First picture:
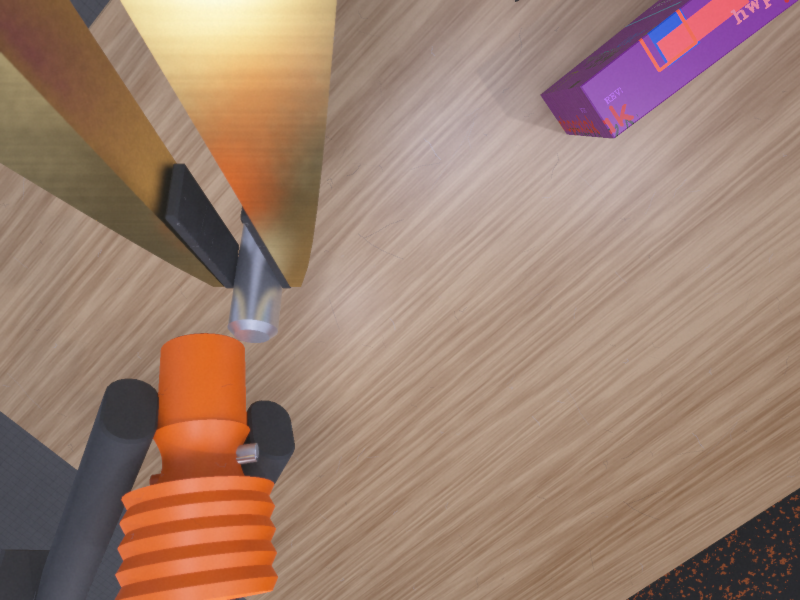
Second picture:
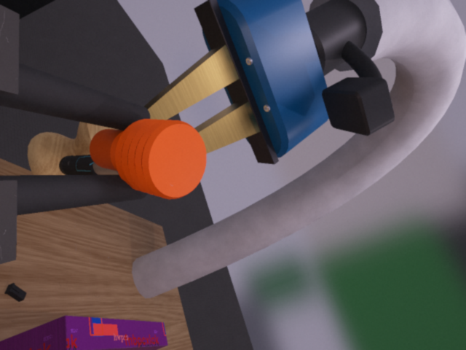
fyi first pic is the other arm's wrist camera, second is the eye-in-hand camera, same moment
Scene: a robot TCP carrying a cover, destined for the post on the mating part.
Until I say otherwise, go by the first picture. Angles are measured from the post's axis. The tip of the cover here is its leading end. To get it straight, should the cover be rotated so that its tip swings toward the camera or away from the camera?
Toward the camera

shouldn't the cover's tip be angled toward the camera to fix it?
yes

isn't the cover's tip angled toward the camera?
no

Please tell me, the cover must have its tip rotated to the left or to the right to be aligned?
To the right.

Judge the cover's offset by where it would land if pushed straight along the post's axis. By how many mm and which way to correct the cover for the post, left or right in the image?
11.0 mm right

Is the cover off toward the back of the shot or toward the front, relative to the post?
Toward the back
